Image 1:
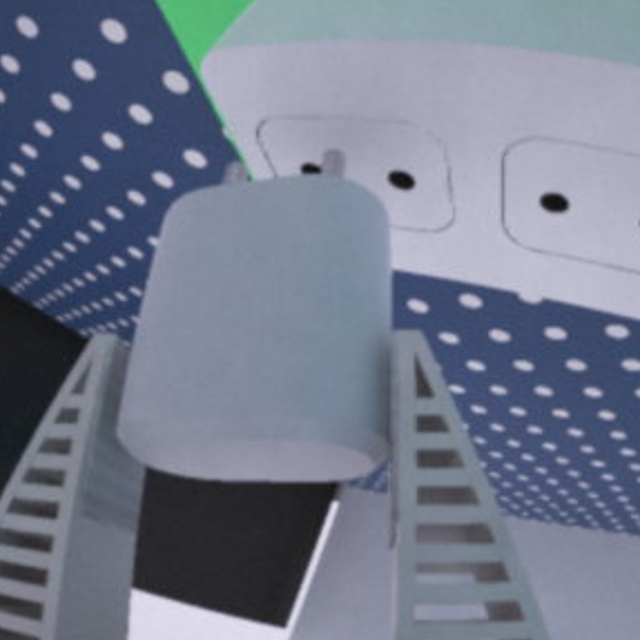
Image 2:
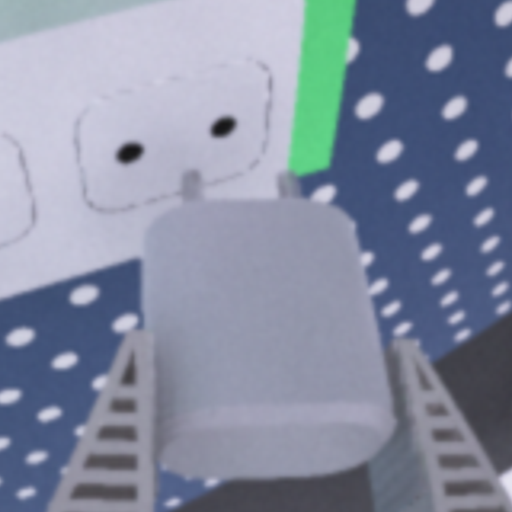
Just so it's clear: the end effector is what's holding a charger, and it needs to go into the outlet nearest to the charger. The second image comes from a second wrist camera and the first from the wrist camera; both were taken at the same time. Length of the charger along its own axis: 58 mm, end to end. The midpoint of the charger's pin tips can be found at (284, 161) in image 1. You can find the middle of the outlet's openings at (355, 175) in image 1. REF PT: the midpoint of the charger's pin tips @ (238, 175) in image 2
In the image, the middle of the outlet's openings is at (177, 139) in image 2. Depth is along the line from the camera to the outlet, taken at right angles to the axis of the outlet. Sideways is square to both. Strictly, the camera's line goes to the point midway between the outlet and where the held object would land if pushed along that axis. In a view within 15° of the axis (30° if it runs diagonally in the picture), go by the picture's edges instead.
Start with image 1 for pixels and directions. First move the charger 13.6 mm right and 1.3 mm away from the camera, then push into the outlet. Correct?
No. Swing the charger's rear end 15 deg left and 10 deg away from the camera, pivoting on its tip. Twist it 4 deg counterclockwise, as seen from its rear end. Then make that move, and guide it straight in.

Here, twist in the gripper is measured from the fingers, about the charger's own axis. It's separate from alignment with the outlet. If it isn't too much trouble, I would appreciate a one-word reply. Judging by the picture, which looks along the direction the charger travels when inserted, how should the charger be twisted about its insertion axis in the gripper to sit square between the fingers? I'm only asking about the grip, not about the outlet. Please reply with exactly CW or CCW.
CW
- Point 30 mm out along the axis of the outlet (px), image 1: (300, 299)
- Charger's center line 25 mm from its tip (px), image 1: (270, 265)
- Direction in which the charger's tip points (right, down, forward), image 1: [0.04, -0.92, 0.39]
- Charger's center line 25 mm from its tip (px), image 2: (253, 279)
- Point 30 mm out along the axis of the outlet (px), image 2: (241, 258)
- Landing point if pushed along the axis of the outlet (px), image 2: (227, 156)
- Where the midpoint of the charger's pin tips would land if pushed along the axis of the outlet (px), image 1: (295, 142)
